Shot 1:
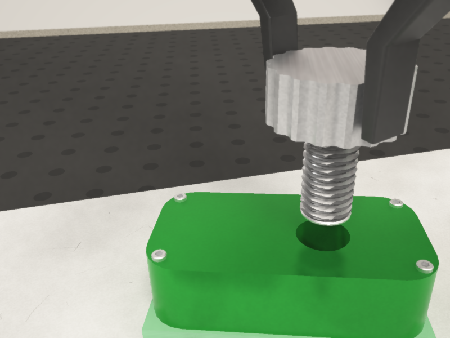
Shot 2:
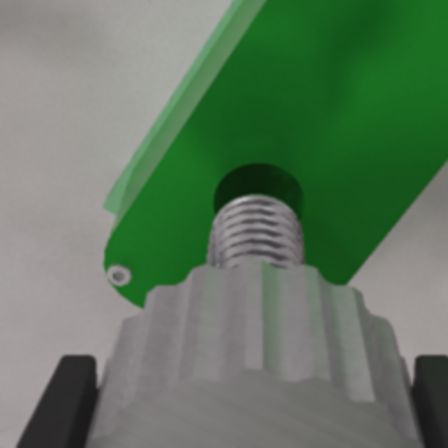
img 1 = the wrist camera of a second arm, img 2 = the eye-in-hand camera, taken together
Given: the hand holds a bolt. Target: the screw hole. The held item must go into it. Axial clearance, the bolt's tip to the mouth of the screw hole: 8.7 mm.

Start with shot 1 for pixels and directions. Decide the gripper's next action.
It's lined up and straight, so push it straight in.
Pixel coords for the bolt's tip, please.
(325, 212)
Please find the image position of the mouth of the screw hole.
(322, 234)
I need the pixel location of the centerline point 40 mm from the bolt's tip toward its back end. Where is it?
(337, 87)
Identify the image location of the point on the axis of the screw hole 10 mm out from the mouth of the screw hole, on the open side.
(324, 208)
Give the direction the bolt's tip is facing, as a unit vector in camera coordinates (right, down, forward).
[0.02, 0.89, 0.46]
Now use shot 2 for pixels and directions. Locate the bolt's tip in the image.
(256, 231)
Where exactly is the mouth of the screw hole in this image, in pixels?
(258, 203)
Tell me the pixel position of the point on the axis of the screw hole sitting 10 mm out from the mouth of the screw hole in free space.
(259, 237)
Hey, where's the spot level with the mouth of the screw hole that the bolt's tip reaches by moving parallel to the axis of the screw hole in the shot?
(256, 202)
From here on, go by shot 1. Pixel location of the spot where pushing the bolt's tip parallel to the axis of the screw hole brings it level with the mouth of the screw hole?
(323, 235)
